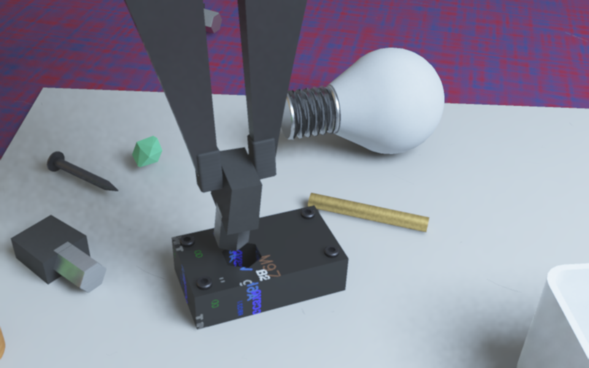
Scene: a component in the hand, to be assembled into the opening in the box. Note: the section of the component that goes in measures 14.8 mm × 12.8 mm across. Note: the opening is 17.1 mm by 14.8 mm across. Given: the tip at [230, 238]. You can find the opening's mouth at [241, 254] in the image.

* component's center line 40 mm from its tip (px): [238, 170]
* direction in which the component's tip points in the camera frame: [-0.13, 0.70, 0.70]
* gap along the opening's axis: 6 mm
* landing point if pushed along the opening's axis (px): [231, 248]
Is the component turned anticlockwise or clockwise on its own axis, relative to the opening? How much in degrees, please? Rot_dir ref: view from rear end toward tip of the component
0°
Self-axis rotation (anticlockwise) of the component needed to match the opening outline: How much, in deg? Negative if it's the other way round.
0
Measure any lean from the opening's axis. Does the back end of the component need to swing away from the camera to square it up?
Yes
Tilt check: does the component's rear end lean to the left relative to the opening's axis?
no
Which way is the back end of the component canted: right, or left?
It's canted right.
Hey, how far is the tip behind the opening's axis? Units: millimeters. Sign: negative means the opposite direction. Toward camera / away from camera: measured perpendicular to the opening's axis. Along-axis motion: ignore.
4
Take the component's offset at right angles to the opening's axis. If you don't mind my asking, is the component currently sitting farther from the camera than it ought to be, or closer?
farther
